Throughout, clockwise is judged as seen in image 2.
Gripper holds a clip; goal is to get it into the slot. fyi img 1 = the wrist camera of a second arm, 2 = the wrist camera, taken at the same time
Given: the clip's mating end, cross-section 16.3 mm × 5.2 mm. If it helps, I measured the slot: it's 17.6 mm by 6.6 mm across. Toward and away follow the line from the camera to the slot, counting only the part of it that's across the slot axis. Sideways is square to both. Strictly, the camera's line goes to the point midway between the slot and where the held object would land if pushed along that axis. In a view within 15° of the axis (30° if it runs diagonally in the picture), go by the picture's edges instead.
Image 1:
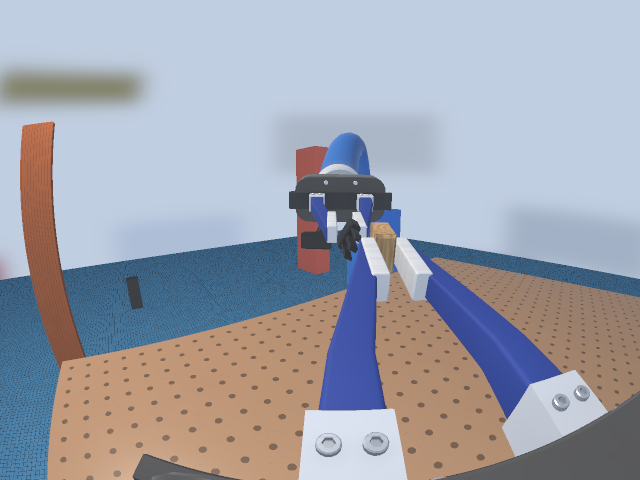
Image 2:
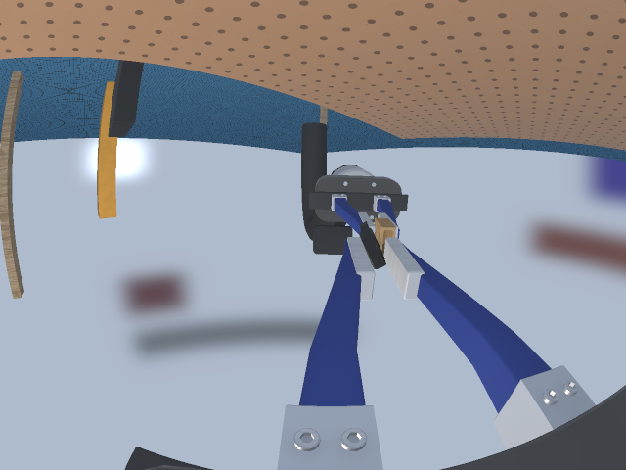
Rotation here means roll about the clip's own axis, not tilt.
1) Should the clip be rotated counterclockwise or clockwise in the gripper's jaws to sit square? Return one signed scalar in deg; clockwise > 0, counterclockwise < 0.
28
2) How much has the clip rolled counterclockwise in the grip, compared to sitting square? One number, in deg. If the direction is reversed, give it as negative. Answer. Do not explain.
28
